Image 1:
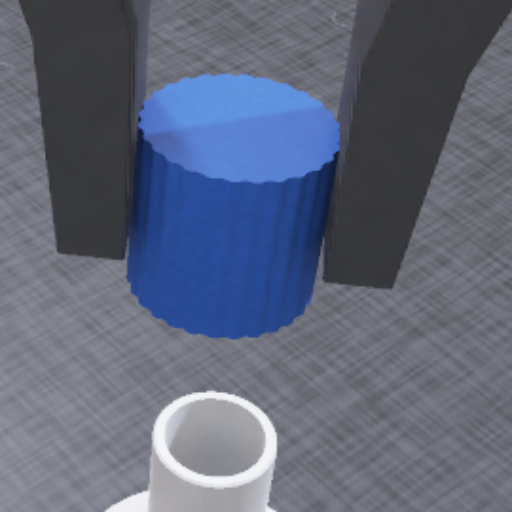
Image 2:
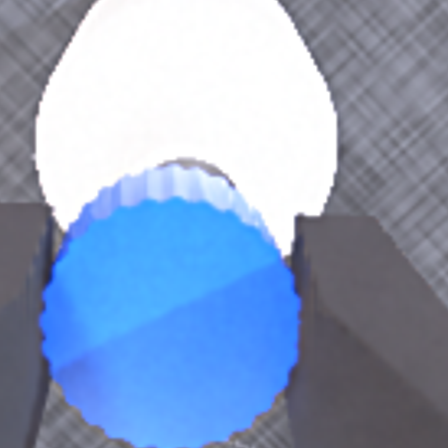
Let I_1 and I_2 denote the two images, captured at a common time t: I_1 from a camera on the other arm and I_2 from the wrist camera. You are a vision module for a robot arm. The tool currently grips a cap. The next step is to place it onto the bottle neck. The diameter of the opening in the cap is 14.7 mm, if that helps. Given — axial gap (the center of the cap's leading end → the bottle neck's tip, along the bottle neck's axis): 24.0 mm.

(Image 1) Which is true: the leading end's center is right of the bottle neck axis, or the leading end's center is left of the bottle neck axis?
left
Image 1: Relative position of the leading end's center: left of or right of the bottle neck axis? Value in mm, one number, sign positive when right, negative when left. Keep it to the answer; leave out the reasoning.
-1.4
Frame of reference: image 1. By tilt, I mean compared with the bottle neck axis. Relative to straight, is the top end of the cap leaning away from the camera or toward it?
It leans 4.9 degrees away from the camera.
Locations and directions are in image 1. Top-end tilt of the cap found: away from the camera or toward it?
The top end is tilted 4.9° away from the camera.
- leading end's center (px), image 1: (219, 277)
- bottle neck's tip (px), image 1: (215, 436)
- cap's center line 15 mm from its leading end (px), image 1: (236, 152)
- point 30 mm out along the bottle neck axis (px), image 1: (238, 237)
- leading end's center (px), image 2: (168, 277)
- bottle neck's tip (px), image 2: (186, 214)
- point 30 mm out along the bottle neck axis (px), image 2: (185, 303)
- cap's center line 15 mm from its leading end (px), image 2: (170, 316)
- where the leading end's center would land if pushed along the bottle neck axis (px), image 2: (171, 209)
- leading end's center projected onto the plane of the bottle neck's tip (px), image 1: (202, 432)
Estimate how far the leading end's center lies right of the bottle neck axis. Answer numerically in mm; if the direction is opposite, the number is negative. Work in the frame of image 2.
-1.4
